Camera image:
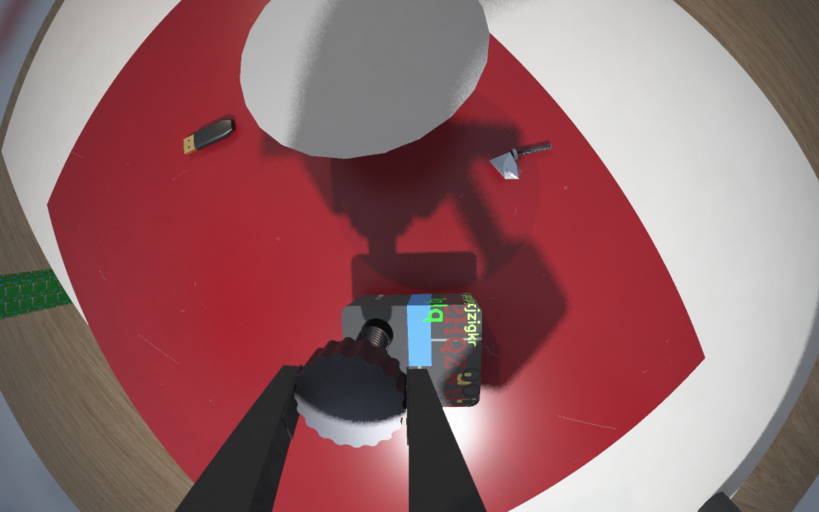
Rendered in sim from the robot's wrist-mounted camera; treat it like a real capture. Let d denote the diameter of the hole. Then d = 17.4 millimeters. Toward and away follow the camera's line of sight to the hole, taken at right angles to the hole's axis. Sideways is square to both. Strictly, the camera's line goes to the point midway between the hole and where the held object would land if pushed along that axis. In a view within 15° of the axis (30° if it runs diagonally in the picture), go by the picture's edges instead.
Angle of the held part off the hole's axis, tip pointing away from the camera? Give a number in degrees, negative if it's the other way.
-4
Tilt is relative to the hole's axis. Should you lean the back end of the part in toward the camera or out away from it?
toward
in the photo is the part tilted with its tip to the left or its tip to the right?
left
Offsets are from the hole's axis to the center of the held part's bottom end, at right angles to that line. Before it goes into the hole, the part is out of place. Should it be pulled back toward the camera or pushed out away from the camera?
Pushed out
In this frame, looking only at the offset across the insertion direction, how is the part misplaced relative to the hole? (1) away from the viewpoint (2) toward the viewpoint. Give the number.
2
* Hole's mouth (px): (376, 334)
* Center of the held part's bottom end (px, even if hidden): (373, 340)
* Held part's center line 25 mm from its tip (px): (363, 364)
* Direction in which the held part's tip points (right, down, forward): [0.06, -0.16, 0.99]
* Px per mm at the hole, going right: 1.9
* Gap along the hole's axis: 14.2 mm
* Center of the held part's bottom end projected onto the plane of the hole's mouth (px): (378, 332)
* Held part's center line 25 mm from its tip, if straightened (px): (361, 359)
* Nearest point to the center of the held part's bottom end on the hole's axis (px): (371, 343)
